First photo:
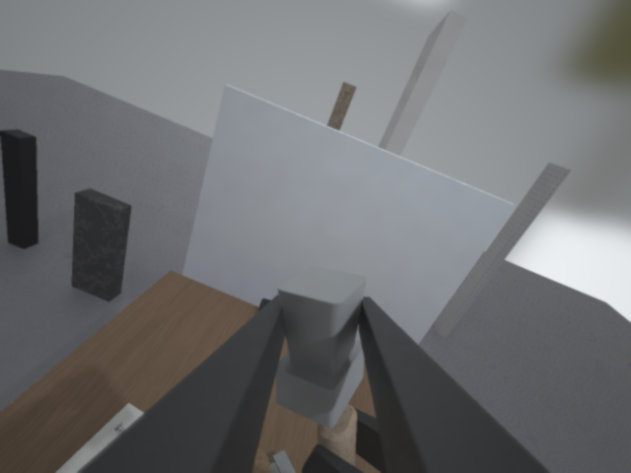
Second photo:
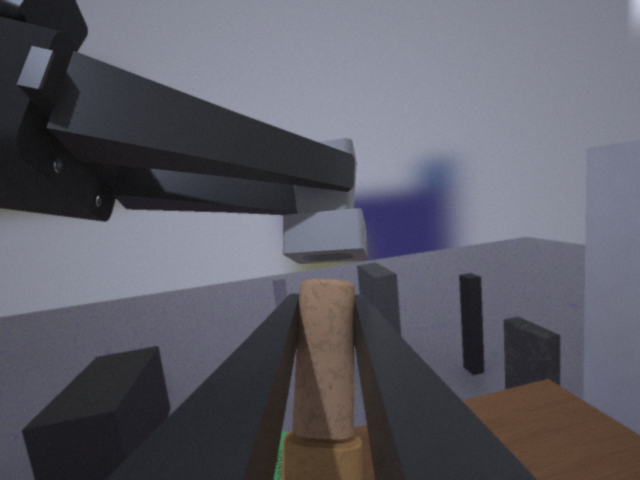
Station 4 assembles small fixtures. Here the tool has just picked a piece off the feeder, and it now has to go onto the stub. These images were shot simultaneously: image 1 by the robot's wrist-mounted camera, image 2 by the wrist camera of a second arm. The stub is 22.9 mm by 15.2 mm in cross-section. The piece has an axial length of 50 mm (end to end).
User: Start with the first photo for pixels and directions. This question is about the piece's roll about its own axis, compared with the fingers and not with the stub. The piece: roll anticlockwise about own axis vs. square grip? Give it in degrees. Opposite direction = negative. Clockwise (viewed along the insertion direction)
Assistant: -26.9
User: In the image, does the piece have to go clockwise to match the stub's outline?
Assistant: No.
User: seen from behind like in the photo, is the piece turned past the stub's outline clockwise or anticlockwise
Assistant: clockwise
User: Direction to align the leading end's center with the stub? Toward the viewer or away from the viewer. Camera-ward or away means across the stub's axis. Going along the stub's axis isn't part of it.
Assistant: toward
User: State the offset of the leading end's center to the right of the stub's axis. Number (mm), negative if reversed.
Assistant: -7
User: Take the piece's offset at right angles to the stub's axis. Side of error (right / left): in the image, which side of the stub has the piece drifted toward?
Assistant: Left
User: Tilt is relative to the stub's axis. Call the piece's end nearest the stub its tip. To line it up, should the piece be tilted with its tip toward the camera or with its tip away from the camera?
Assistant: Tilt it 3.4° with its tip toward the camera.
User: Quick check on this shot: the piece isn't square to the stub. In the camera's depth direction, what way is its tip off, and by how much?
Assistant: Away from the camera, 3.4°
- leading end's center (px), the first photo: x=321, y=388
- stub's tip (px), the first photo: x=337, y=416
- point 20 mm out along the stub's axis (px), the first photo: x=339, y=375
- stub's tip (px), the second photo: x=327, y=281
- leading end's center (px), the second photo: x=327, y=257
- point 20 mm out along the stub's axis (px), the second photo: x=328, y=235
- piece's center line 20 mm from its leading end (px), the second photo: x=326, y=215
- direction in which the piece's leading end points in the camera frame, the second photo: [0.02, 0.97, -0.25]
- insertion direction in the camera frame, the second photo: [-0.04, 0.96, -0.27]
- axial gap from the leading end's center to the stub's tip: 12 mm
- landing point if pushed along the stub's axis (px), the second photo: x=326, y=283
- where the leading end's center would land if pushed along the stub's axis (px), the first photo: x=321, y=412
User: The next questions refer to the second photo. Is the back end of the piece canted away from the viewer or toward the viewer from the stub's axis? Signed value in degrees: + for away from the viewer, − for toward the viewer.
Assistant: -0.9
